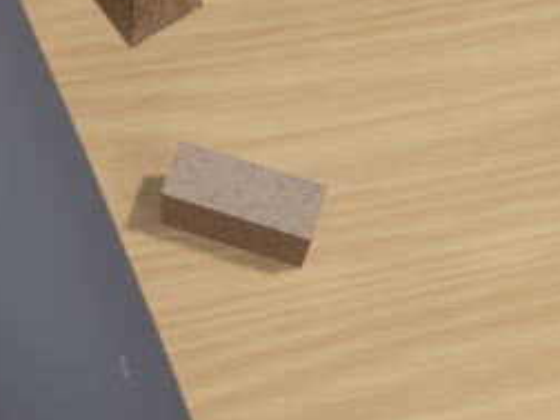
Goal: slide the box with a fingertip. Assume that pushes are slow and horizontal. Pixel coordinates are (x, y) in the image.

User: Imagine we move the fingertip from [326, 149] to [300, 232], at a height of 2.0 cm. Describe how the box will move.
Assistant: It slides, and turns clockwise by about 30° (seen from above).

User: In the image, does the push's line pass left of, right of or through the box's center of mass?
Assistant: Right of it

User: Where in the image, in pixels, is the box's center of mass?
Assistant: [241, 205]

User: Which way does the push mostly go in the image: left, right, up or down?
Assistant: down
